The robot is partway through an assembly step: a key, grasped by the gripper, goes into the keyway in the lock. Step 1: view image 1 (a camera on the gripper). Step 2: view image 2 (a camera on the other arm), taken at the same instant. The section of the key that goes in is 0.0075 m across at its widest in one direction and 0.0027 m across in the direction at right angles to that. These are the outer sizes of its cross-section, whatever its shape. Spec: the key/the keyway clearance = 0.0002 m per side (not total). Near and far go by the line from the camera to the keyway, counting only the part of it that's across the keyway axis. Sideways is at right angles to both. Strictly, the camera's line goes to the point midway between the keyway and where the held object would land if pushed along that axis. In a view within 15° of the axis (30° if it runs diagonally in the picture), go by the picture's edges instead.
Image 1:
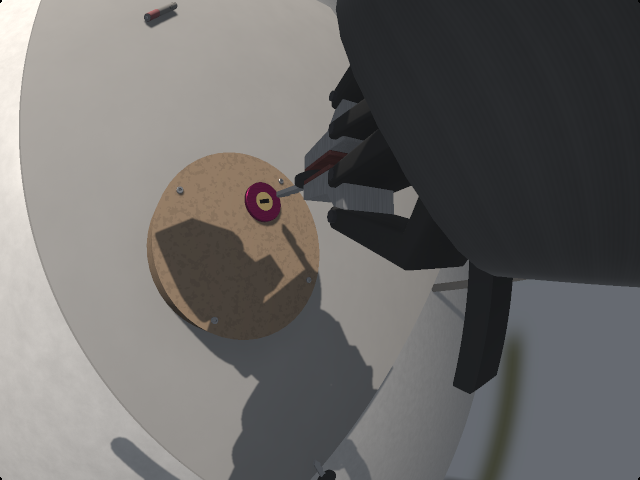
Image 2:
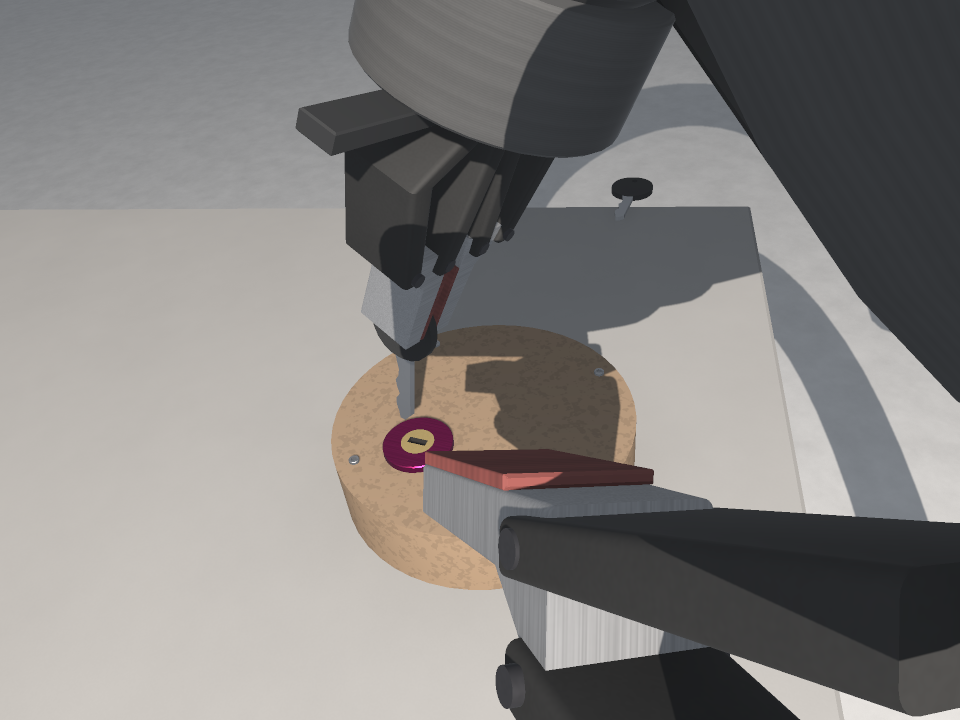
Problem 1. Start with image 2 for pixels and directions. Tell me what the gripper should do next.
Tilt the key's back end 9 degrees to the left and 3 degrees toward the viewer, pivoting on its tip. Turn it 13 degrees anticlockwise, as seen from its back end. Move the key 2.8 mm to the right and 2.2 mm toward the viewer. Then push it straight in.
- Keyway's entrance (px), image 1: (264, 201)
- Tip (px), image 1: (278, 195)
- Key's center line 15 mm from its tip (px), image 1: (291, 191)
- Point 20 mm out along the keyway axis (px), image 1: (281, 191)
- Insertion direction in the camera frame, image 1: [-0.70, 0.18, 0.69]
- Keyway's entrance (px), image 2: (417, 441)
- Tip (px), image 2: (405, 416)
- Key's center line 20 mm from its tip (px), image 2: (404, 375)
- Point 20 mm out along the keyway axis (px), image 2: (409, 404)
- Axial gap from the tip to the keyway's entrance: 12.3 mm
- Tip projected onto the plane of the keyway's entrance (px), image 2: (410, 439)
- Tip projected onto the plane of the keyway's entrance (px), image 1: (268, 201)
